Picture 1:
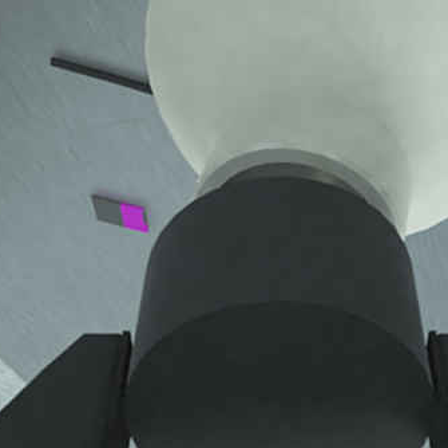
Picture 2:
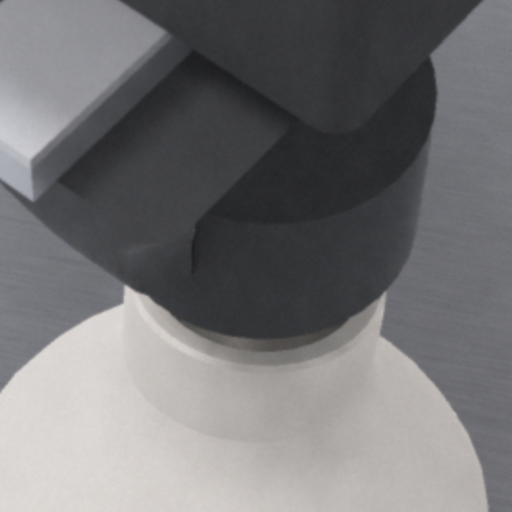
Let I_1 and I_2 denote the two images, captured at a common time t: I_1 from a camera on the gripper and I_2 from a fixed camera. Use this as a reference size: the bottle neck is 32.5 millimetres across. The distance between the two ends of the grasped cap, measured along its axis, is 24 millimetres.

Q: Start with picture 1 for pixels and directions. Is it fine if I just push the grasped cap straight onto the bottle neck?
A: No. Tilt the grasped cap's rear end 10° left and 7° away from the camera, pivoting on its leading end. Then guide it straight on.

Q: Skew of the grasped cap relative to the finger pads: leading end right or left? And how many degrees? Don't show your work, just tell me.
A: 0°

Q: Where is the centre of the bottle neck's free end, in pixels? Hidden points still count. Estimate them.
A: [294, 237]

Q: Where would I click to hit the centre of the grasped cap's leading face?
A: [279, 291]

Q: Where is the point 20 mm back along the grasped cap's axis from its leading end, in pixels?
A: [279, 393]

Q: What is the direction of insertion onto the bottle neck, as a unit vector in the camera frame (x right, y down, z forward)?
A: [0.19, -0.76, 0.61]

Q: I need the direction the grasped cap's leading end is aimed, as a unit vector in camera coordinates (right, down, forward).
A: [0.00, -0.72, 0.69]

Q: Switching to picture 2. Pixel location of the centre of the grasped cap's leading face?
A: [262, 206]

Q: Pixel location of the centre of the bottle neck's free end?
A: [257, 272]

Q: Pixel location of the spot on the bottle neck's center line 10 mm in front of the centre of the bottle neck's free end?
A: [265, 214]

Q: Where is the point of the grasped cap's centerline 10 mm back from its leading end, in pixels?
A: [265, 158]

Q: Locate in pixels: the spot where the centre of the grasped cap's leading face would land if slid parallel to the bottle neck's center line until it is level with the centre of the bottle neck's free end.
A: [254, 269]

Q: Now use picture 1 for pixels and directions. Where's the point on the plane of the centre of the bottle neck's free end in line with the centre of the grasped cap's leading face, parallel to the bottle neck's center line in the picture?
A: [293, 240]
